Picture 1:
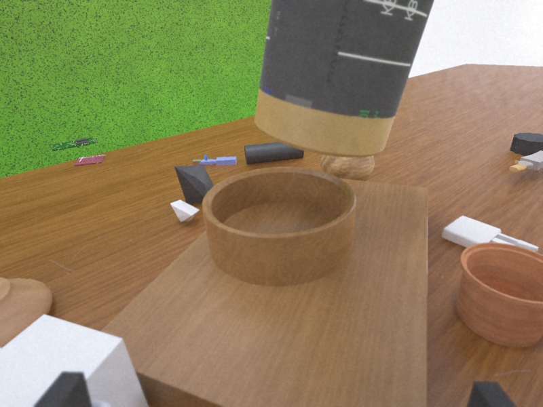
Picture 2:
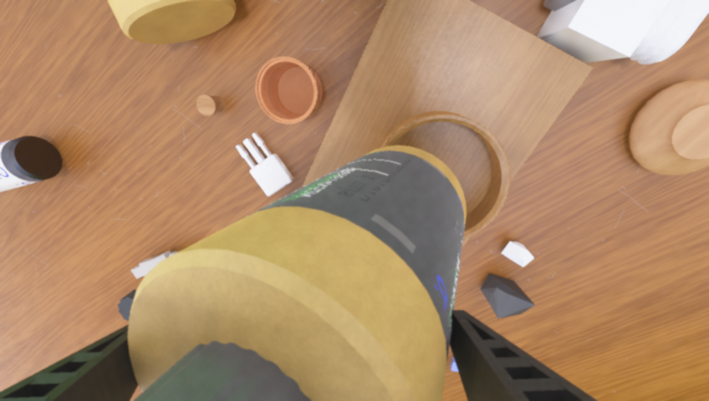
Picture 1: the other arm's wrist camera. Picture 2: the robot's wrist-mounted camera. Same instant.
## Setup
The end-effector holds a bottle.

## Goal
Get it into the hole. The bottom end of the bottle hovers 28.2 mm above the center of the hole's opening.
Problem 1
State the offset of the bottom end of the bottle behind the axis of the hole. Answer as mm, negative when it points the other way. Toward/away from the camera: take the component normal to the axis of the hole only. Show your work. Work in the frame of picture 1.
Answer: Picture 1: leading end at (318, 134), hole at (278, 194)
Picture 2: leading end at (399, 208), hole at (438, 184)
Let g be the gap along the axis, d the offset away from picture 1's camera, and s the offset to the right in picture 1
s ≈ 20.3 mm
In picture 1 it looks 28.1 mm out along the axis: 0.89 g + 0.45 d - 0.03 s = 28.1
In picture 2 it looks 5.0 mm out along the axis: 0.3 g + 0.82 d - 0.49 s = 5.0
Solving: g = 28.3 mm, d = 7.9 mm
Answer: 7.9
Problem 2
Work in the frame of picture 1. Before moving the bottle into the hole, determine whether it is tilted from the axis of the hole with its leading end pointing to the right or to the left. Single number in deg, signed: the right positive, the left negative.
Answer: -13
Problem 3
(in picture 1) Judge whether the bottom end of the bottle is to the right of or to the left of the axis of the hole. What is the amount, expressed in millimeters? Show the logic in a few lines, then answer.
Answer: Leading end at (318, 134), hole at (278, 194)
Gap along the axis ≈ 28.2 mm
Pushed straight in, it lands at (317, 187)
Its miss has a component of 39.5 px to the right
Scale that way ≈ 1.94 px/mm
Offset = 39.5 / 1.94 = 20.4 mm
Answer: 20.4 mm right
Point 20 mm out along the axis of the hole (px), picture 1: (276, 157)
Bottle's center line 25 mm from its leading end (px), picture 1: (330, 81)
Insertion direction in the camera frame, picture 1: [0.05, 0.88, 0.47]
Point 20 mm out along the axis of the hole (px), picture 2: (442, 195)
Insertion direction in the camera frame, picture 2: [0.14, -0.32, 0.94]
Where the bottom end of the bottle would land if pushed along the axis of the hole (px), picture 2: (400, 190)
